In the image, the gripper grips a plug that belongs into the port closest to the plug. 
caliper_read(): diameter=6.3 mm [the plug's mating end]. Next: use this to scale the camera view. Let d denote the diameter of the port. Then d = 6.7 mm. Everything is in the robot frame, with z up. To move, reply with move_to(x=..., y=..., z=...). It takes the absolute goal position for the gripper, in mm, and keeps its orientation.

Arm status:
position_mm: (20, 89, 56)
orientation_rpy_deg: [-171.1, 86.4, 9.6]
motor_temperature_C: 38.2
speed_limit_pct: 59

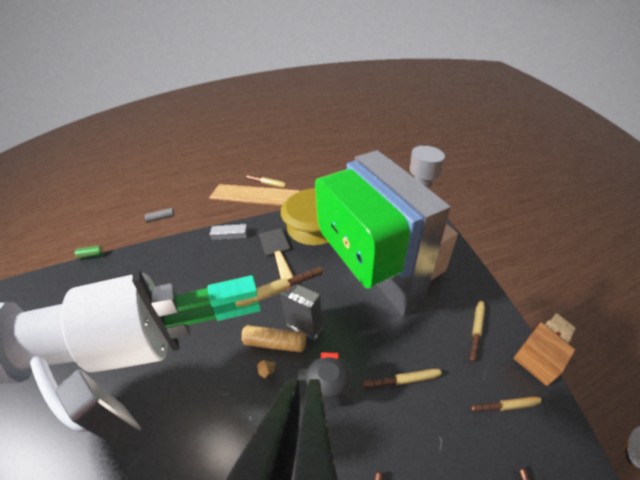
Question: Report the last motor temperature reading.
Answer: 38.2 C
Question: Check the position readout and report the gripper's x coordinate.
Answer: 20
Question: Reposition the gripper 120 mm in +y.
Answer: move_to(x=20, y=209, z=56)
